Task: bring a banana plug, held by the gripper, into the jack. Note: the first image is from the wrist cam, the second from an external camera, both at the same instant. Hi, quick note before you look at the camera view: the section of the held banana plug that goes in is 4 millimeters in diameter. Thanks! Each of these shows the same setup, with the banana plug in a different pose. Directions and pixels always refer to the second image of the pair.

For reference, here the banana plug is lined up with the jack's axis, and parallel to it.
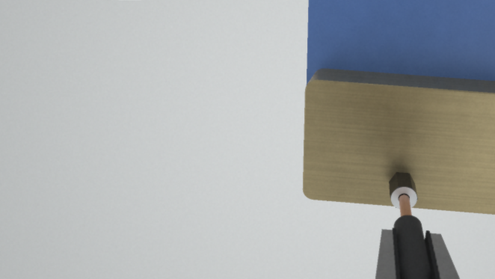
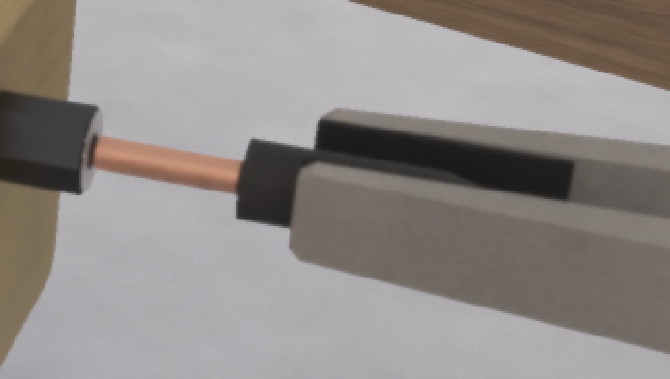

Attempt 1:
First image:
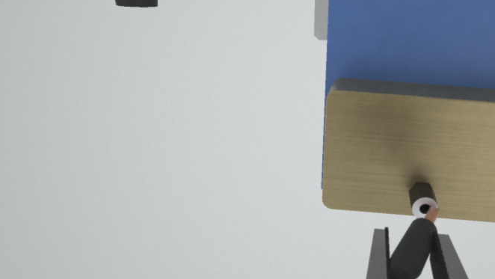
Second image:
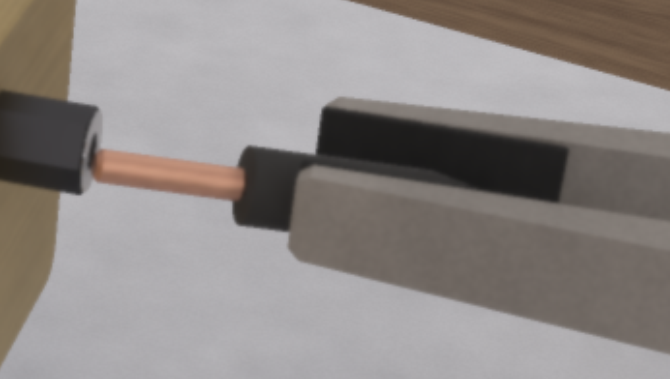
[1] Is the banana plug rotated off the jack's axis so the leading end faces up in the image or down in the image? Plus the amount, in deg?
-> 2 degrees down
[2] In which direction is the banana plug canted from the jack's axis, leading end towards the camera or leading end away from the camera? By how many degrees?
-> 22 degrees towards
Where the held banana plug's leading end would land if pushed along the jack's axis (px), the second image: (85, 163)
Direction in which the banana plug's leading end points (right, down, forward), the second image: [-0.99, -0.13, -0.10]
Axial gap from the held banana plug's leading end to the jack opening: 1 mm

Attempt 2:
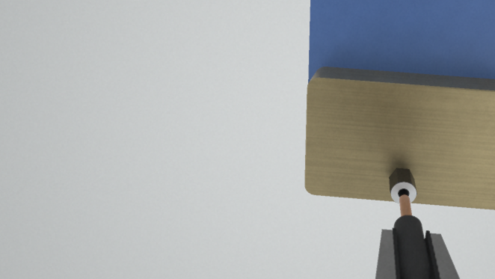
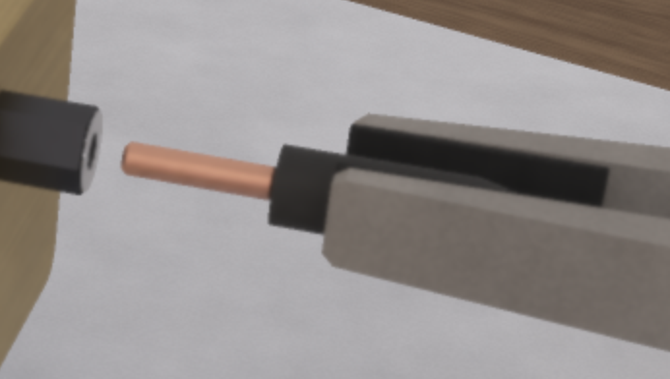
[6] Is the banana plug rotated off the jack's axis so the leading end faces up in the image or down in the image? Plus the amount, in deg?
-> 0 degrees
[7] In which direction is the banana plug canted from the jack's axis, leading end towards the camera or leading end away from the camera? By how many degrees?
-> 0 degrees
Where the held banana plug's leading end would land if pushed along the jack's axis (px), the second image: (91, 151)
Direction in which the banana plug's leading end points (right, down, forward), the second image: [-0.95, -0.18, 0.27]
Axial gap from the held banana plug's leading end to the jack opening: 4 mm

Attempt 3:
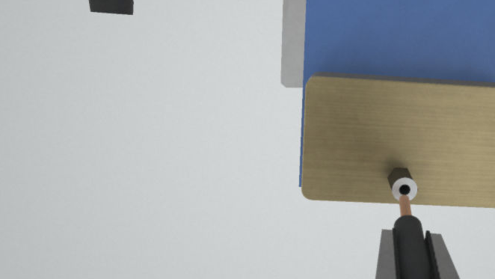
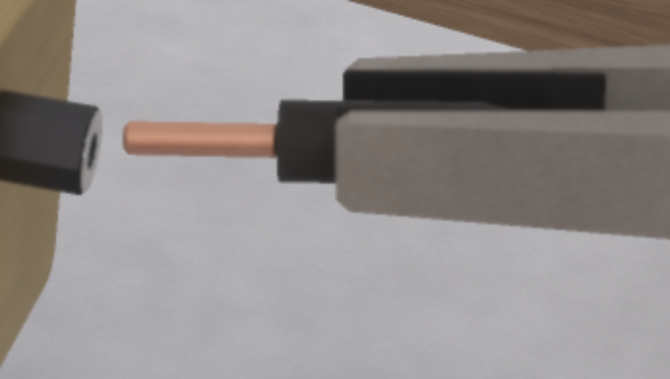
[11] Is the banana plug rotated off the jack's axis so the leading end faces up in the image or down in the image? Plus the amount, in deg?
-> 9 degrees down
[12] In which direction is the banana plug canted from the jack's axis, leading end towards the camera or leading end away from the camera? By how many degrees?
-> 1 degree towards
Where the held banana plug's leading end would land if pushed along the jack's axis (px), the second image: (94, 132)
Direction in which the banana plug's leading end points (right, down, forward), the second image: [-0.96, -0.02, 0.27]
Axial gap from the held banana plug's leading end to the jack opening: 4 mm

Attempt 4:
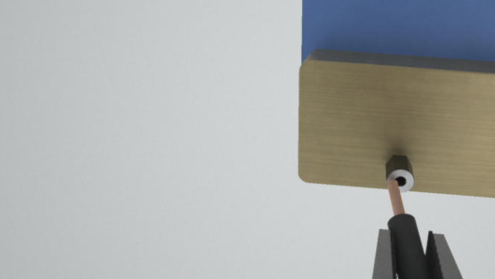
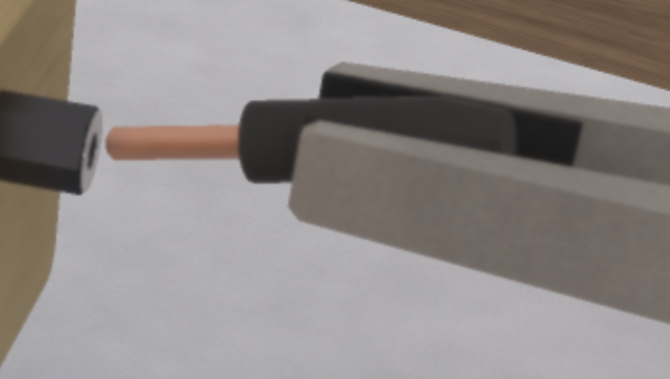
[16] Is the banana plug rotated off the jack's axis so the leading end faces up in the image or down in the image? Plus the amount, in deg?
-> 10 degrees down
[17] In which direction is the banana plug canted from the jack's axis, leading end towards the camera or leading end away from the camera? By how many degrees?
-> 16 degrees away
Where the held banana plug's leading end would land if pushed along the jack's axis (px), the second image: (98, 141)
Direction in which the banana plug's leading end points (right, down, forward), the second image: [-0.85, 0.00, 0.52]
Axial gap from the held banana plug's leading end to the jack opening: 1 mm
